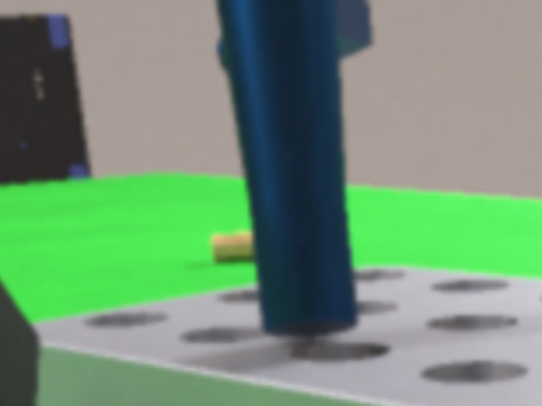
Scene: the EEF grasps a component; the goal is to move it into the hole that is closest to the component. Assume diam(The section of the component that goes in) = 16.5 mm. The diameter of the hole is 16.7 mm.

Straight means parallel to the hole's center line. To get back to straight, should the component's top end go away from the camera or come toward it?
Toward
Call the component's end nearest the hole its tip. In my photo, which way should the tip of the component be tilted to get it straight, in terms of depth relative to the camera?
Away from the camera
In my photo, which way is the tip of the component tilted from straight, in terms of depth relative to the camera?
Toward the camera
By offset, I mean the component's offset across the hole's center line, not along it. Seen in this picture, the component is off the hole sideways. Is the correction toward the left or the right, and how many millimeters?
Toward the right, 4.6 mm
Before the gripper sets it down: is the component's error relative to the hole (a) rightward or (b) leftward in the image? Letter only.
b
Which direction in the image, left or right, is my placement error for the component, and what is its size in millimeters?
Left, 4.6 mm
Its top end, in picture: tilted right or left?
left
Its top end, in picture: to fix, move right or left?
right
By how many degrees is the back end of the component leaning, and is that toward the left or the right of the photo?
1.8°, toward the left.
